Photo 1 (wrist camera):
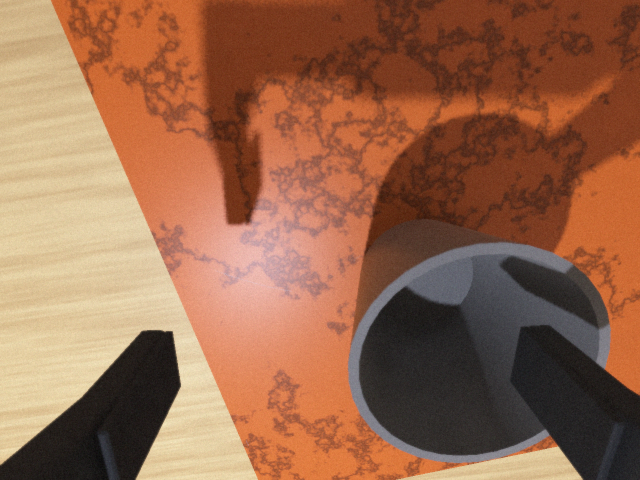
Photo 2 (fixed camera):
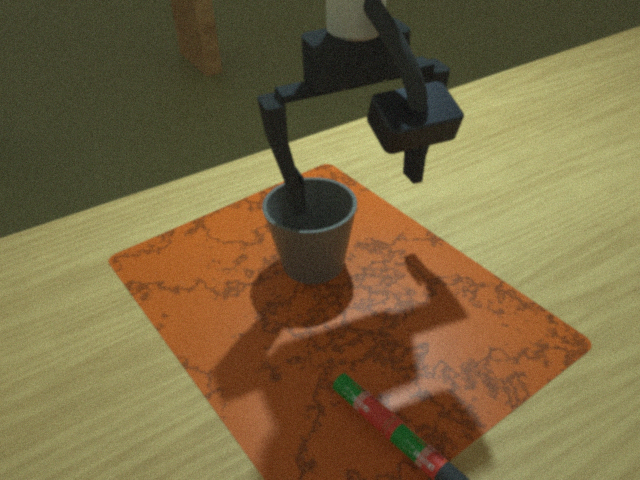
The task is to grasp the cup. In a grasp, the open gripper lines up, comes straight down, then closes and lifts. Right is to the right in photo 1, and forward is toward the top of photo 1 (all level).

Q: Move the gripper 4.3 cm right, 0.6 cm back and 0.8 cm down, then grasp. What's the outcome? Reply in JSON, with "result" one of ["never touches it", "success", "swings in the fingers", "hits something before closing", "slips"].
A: {"result": "success"}

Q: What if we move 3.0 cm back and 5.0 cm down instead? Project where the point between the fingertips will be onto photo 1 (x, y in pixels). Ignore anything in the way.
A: [336, 343]

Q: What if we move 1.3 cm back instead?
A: [346, 391]
